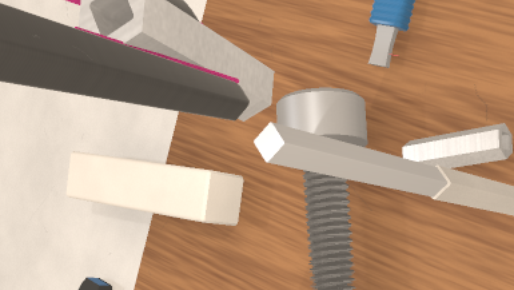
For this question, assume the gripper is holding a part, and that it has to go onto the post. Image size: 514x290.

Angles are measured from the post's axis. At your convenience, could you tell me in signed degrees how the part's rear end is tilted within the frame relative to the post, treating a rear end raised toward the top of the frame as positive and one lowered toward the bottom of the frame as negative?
+6.5°
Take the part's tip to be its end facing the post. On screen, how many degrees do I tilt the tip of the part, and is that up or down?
6.5°, up
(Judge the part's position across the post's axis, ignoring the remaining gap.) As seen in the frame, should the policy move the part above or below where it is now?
Below
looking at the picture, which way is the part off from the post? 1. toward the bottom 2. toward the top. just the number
2
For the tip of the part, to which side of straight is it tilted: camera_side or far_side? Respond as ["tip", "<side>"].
["tip", "far_side"]
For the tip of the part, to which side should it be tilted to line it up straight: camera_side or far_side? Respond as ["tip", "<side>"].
["tip", "camera_side"]
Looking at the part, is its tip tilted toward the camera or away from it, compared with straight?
away
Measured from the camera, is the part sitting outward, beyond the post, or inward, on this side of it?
Outward
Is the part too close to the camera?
No.
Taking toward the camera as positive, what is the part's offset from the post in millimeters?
-6 mm
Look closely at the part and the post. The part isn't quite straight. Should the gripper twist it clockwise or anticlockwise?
anticlockwise
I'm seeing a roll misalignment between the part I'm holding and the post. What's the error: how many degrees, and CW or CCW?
11.3° CW
